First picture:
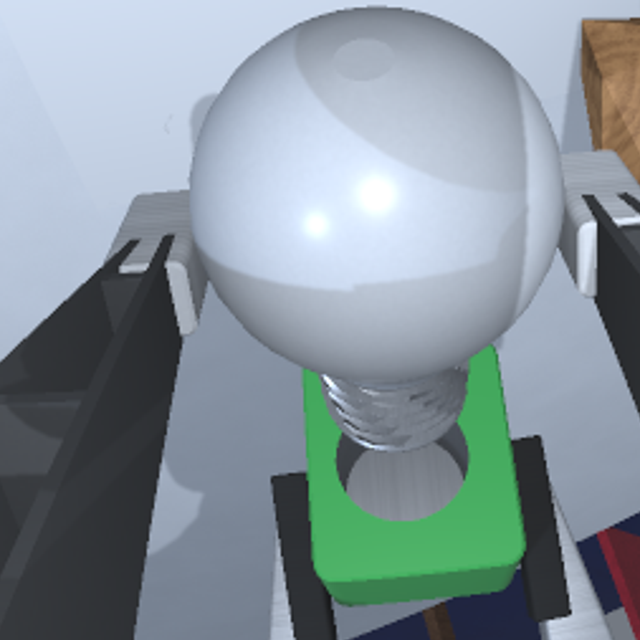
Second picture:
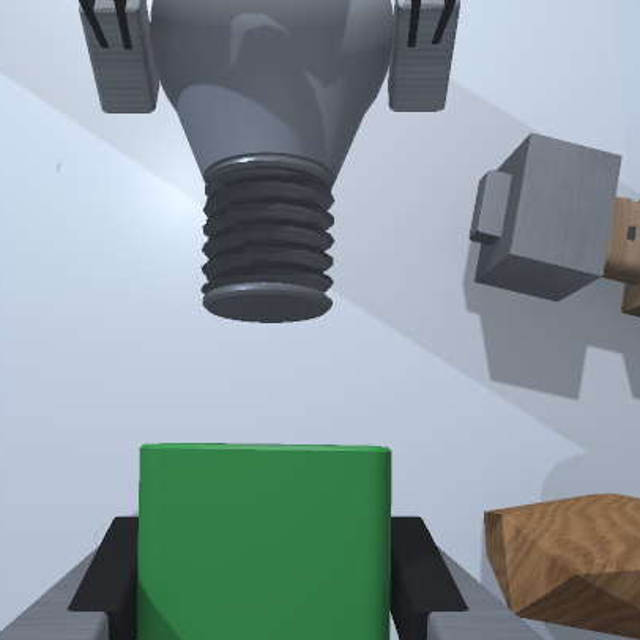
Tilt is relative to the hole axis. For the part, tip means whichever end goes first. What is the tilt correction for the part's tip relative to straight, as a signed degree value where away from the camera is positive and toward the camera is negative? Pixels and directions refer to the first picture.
+5°
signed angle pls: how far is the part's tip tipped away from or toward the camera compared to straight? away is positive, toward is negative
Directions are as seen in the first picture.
-5°
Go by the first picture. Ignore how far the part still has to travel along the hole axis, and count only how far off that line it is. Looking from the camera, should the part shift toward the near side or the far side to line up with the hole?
Near side
